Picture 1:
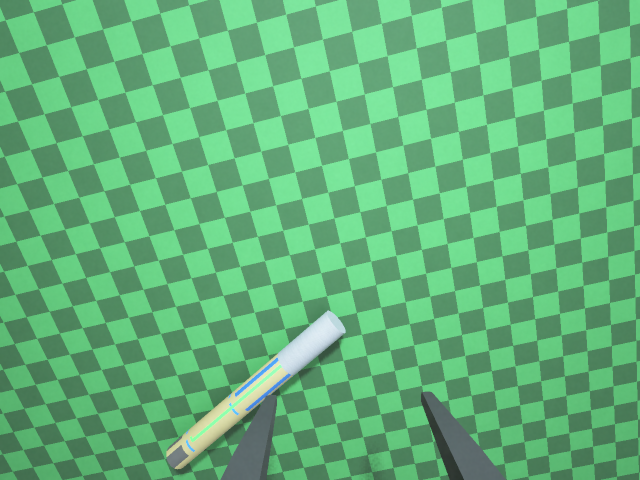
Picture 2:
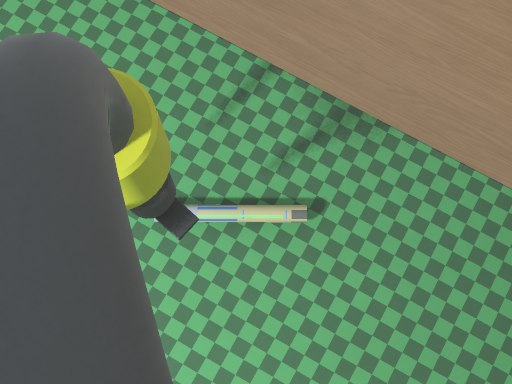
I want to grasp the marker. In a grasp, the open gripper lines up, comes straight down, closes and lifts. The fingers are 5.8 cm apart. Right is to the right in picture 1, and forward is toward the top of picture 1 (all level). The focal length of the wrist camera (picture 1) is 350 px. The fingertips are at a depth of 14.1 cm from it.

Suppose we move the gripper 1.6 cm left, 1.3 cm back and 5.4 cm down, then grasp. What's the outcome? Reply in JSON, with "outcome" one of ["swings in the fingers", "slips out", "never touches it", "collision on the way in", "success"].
{"outcome": "never touches it"}
